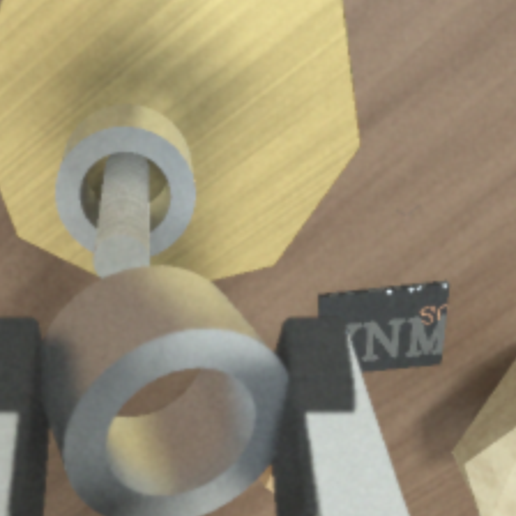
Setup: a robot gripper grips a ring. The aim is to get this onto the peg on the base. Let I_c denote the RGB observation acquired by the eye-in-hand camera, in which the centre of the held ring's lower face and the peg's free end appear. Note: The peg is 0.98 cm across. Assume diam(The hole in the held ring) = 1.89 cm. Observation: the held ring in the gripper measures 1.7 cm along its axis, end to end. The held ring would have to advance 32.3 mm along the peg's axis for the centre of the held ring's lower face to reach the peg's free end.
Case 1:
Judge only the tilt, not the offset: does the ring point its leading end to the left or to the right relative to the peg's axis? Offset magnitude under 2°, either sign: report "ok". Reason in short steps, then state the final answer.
Leading end at [140, 361]
10 mm back along its center line: [163, 402]
If it were straight, that would be at [140, 404]
The difference has a component of 23.7 px to the right
At about 7.89 px/mm, that's 23.7 / 7.89 = 3.0 mm
Its rear end leans asin(3.0 / 10) = 17° that way, so its leading end points to the left
Answer: Left
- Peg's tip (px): [121, 261]
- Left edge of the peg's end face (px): [93, 260]
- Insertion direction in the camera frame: [0.00, -0.55, 0.84]
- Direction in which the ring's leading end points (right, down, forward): [-0.30, -0.52, 0.80]
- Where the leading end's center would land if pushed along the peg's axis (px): [141, 258]
